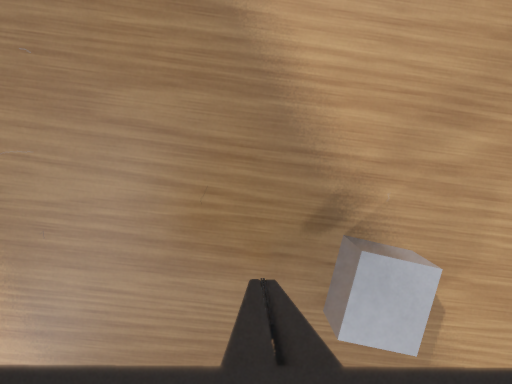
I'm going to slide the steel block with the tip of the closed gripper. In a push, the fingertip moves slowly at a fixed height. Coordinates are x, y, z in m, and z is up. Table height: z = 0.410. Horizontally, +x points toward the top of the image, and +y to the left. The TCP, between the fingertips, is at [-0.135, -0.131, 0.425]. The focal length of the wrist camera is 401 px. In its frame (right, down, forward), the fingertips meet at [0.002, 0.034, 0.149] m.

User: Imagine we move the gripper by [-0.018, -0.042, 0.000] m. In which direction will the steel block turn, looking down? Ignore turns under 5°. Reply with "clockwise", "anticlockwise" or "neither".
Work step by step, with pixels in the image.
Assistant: The push goes from [262, 283] to [372, 327].
In the image, it goes mostly right.
The center of mass is at [377, 291].
The push's line passes below the center of mass.
Pushing right, below the center of mass, turns it counterclockwise.
Answer: anticlockwise

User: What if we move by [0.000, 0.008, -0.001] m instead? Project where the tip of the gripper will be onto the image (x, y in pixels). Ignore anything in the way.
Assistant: [241, 283]
